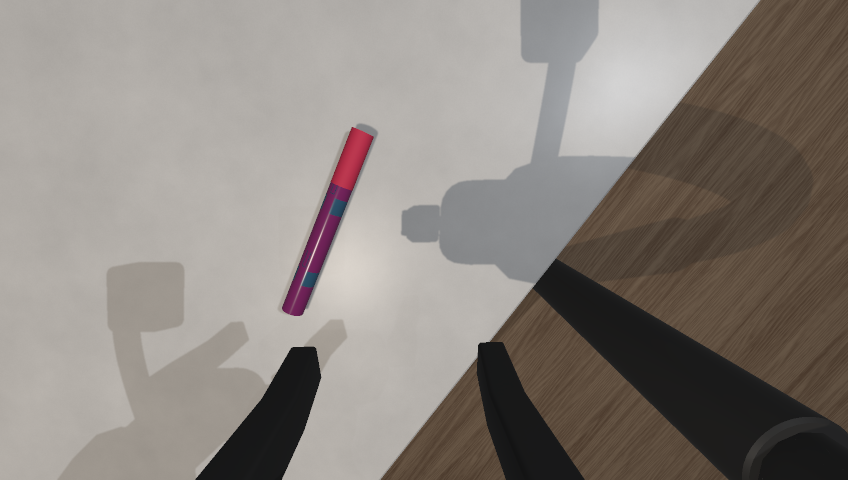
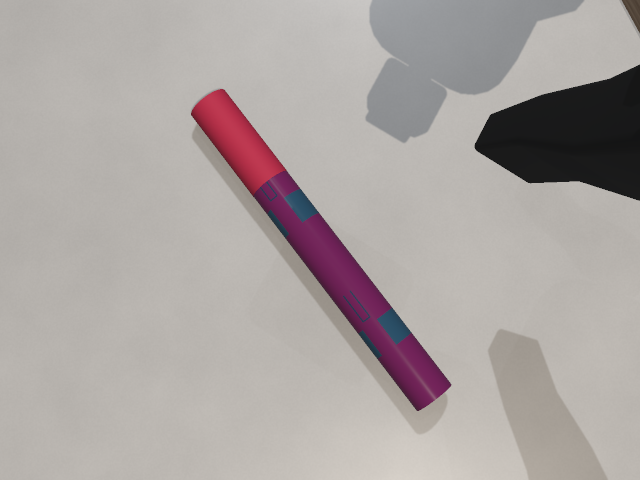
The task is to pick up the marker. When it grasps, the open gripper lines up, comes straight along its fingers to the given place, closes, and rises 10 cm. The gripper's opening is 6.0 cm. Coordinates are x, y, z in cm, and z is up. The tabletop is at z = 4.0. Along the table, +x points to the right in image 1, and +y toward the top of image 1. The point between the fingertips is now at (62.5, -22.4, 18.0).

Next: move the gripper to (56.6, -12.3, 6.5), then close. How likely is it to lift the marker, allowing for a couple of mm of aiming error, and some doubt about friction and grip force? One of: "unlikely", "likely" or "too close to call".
unlikely
